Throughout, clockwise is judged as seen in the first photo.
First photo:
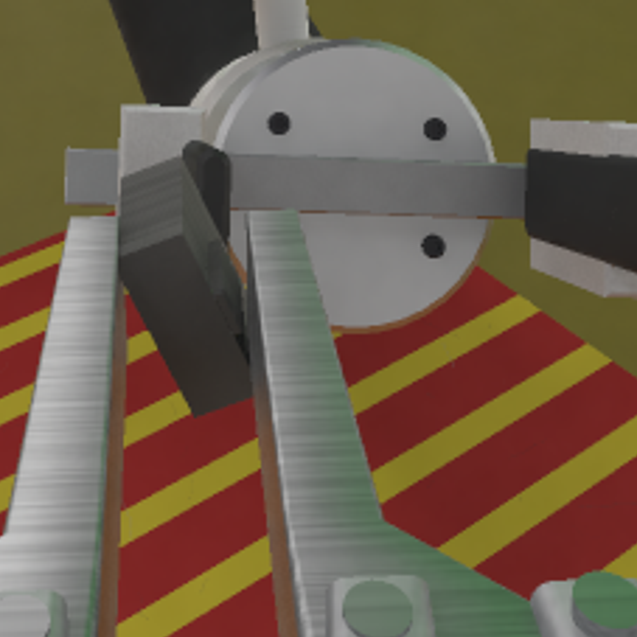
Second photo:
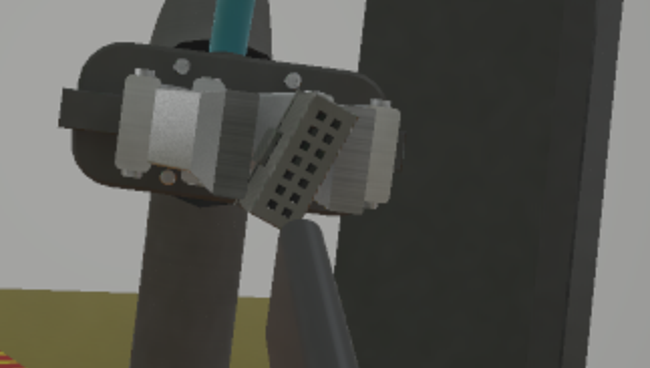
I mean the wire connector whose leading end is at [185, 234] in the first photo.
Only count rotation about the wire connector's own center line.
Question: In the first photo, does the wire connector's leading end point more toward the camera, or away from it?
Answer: Away
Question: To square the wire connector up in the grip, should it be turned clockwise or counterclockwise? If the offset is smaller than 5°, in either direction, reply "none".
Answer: Clockwise
